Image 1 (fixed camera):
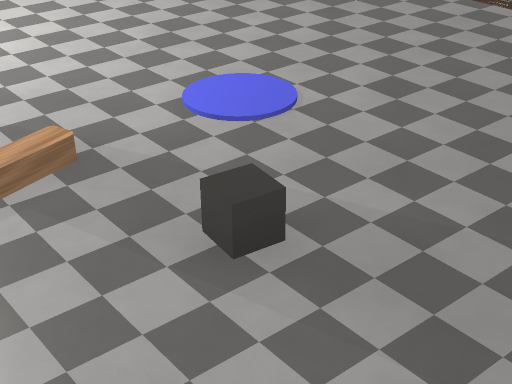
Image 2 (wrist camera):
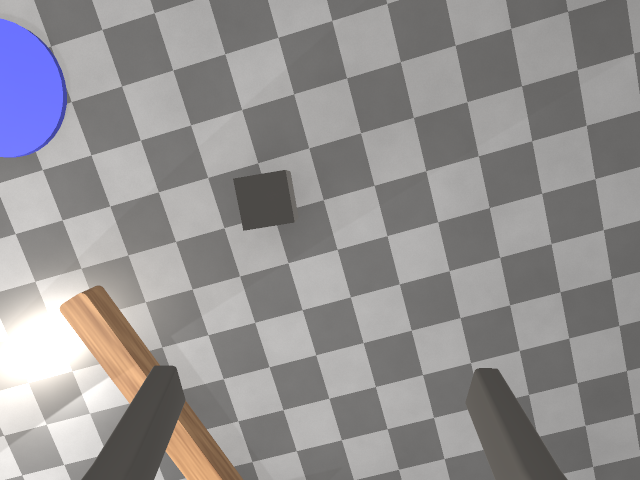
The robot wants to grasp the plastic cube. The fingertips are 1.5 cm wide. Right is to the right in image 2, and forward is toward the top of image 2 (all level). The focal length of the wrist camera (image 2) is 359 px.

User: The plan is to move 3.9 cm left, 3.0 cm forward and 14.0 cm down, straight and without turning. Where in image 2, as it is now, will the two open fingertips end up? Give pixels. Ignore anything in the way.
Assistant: (205, 221) and (325, 221)

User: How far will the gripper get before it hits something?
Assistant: All the way

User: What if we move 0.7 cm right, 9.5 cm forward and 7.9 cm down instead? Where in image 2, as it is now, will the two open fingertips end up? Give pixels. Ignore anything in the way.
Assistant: (253, 90) and (427, 89)

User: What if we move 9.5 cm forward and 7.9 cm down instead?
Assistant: (238, 90) and (413, 90)

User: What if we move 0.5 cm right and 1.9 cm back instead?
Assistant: (201, 448) and (481, 452)

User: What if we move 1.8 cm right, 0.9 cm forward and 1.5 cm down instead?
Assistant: (257, 331) and (513, 333)
